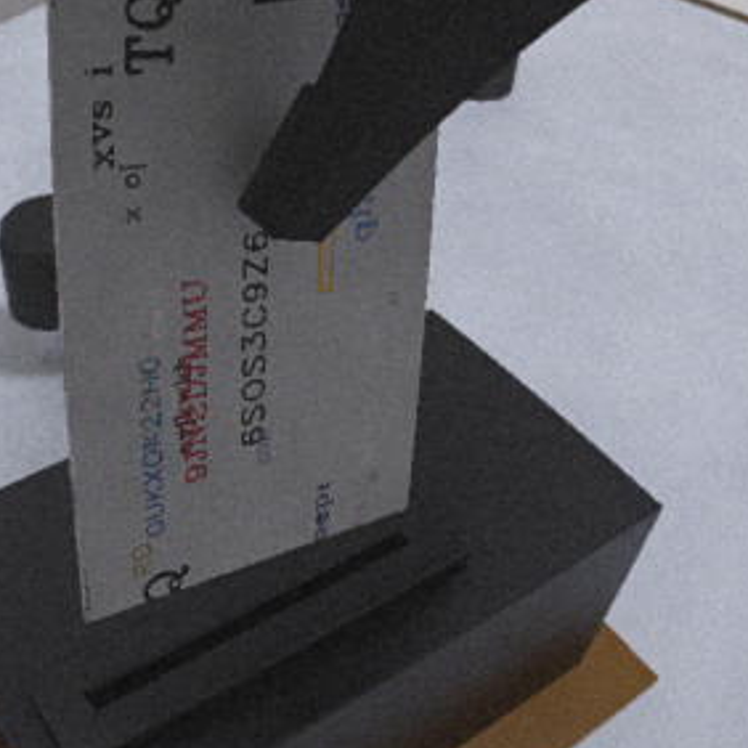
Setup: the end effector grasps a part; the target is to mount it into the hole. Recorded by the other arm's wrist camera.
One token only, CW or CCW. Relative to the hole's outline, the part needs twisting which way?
CW
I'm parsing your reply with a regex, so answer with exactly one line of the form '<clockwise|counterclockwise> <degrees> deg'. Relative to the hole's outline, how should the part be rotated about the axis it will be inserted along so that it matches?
clockwise 2 deg
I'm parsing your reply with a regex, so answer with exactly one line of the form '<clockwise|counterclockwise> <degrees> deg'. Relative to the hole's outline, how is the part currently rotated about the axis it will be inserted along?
counterclockwise 2 deg
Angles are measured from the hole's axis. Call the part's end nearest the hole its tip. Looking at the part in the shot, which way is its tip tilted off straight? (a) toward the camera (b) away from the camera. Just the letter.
a
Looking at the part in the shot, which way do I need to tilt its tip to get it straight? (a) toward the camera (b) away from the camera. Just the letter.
b
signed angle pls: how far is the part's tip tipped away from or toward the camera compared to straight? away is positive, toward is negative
-21°
